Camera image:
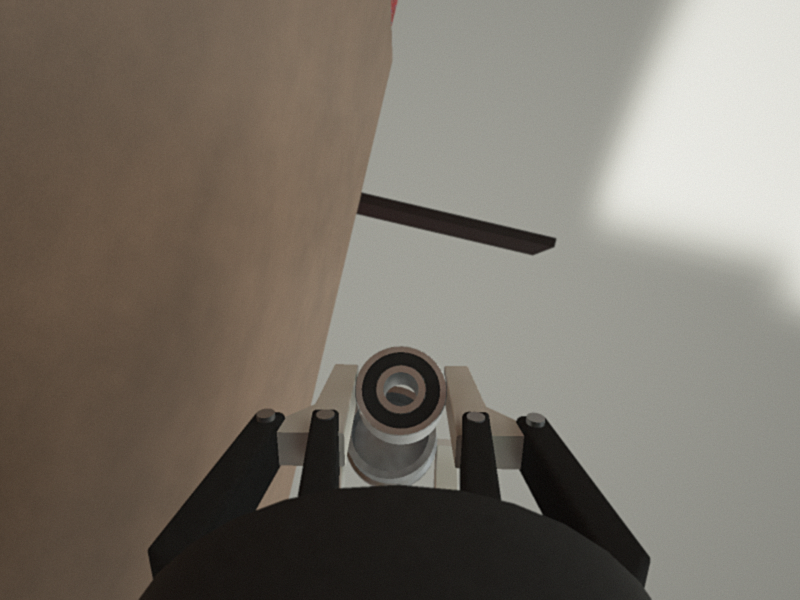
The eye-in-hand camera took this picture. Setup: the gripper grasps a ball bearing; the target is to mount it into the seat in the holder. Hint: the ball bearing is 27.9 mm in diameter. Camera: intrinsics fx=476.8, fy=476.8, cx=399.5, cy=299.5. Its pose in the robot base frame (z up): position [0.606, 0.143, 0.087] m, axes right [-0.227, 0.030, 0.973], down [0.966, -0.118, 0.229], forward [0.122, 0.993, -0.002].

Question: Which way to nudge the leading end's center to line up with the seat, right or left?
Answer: left
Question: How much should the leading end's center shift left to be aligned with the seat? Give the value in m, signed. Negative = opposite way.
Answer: 0.0037
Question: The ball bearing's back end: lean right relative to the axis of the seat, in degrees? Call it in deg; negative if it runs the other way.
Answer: 0.0
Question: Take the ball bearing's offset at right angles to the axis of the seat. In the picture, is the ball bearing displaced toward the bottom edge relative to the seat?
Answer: No
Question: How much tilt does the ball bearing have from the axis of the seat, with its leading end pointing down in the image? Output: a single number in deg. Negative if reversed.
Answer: 0.0
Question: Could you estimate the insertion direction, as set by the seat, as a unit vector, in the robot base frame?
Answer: [0.55, 0.83, 0.10]
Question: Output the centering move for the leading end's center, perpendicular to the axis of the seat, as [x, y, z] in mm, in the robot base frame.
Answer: [4.8, -2.9, -2.6]
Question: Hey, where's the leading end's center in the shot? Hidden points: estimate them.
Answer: [400, 400]
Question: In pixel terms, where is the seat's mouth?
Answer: [390, 430]
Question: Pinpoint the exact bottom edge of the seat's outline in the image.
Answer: [389, 471]
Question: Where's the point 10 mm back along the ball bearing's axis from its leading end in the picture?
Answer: [400, 391]
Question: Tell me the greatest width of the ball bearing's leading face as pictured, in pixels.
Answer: 85
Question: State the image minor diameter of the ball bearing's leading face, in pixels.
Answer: 84
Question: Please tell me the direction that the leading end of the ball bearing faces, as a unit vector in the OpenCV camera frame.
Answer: [0.00, 0.46, 0.89]
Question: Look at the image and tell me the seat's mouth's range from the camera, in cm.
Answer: 17.8 cm
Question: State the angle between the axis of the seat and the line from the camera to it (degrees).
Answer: 12.0
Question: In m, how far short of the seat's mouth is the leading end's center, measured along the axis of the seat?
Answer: Can't tell exactly when looking along the axis: probably 0.0190 to 0.0380 m. A side view would settle it.
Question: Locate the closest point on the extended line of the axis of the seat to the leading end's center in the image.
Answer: [389, 415]
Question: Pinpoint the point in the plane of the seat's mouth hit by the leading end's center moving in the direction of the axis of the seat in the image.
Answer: [400, 416]
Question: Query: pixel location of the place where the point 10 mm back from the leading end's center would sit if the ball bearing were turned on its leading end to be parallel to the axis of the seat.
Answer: [400, 391]
